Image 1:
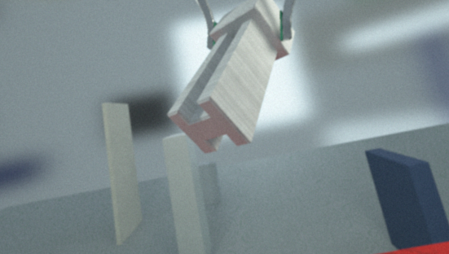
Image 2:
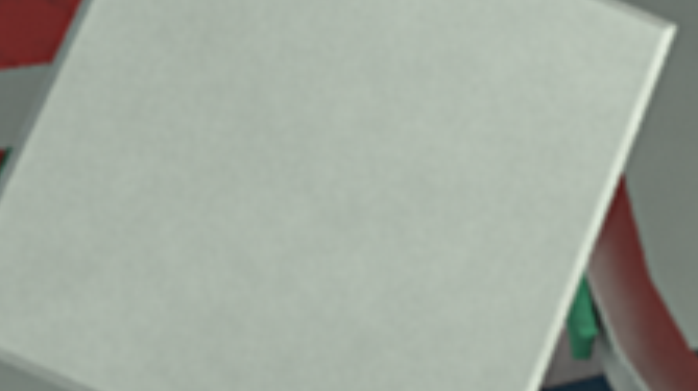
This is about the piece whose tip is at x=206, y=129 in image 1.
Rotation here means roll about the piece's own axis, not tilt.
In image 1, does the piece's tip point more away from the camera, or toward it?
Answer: Toward
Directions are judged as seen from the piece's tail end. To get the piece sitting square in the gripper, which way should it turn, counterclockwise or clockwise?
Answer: Counterclockwise
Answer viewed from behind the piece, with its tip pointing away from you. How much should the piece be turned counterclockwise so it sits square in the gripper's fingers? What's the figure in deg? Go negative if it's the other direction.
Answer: 21.7
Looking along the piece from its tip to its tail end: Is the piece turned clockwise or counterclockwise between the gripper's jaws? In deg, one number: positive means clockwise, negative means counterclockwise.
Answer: -21.7
